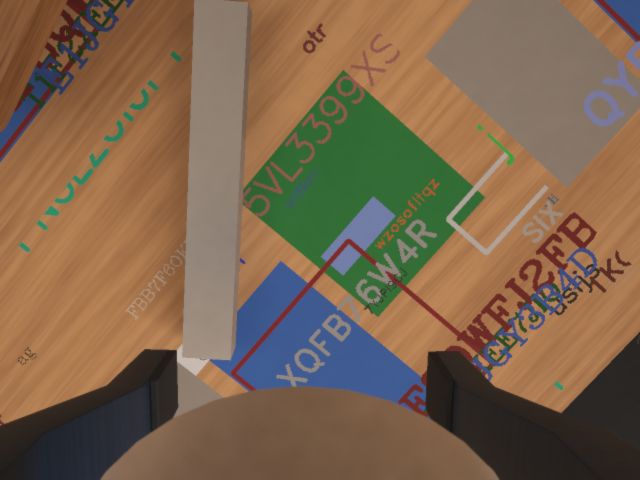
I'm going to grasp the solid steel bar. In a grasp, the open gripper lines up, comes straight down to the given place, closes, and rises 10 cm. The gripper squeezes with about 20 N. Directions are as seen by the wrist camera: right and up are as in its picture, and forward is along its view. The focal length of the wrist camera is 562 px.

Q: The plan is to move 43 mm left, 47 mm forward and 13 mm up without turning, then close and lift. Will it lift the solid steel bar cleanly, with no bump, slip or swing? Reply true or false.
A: true

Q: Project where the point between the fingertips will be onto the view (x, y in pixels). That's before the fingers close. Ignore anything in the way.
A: (186, 310)

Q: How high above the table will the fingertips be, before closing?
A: 7 mm
